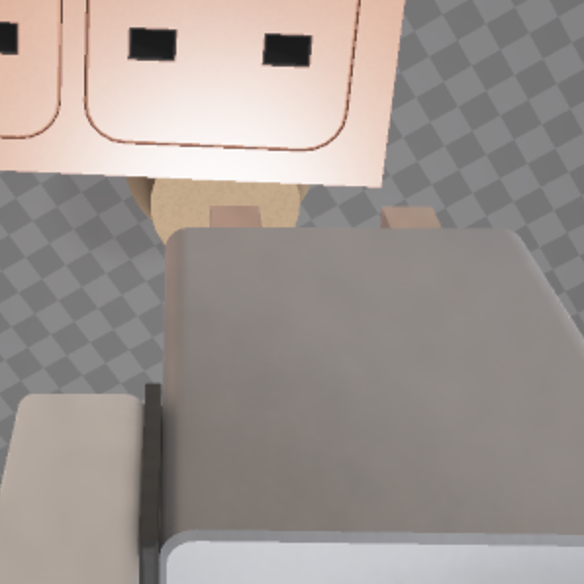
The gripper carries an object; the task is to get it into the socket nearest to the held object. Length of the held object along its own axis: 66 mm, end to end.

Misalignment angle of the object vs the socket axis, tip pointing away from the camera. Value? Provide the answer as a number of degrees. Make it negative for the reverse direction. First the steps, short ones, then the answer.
Tip at (319, 218)
50 mm back along its center line: (389, 479)
If it were straight, that would be at (397, 470)
The difference has a component of 7.1 px farther from the camera
At about 9.5 px/mm, that's 7.1 / 9.5 = 0.7 mm
Its rear end leans asin(0.7 / 50) = 1° that way, so its tip points closer to the camera
Answer: -1
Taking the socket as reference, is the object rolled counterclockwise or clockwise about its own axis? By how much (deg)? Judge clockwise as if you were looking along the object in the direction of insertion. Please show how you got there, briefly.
Across its tip, its midline runs from (209, 218) to (429, 218)
Matched to the socket, that would run from (209, 213) to (429, 223)
So it's rolled about 3° counterclockwise
Answer: 3° counterclockwise
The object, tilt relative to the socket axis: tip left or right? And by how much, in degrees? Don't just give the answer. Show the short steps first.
Tip at (319, 218)
50 mm back along its center line: (389, 479)
If it were straight, that would be at (397, 470)
The difference has a component of 8.9 px left
At about 11.7 px/mm, that's 8.9 / 11.7 = 0.8 mm
Its rear end leans asin(0.8 / 50) = 1° that way, so its tip points right
Answer: 1° right
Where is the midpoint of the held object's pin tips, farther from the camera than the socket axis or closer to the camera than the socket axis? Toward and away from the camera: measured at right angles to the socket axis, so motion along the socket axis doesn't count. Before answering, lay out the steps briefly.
Tip at (319, 218), socket at (219, 47)
Gap along the axis ≈ 42.6 mm
Pushed straight in, it lands at (284, 107)
Its miss has a component of 73.2 px farther from the camera
Scale that way ≈ 5.75 px/mm
Offset = 73.2 / 5.75 = 12.7 mm
Answer: farther
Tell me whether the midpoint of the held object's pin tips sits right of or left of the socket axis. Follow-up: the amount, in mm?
8.0 mm right
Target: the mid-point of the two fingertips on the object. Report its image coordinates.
(387, 474)
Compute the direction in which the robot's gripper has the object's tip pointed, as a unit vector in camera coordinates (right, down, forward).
[0.03, -0.36, 0.93]
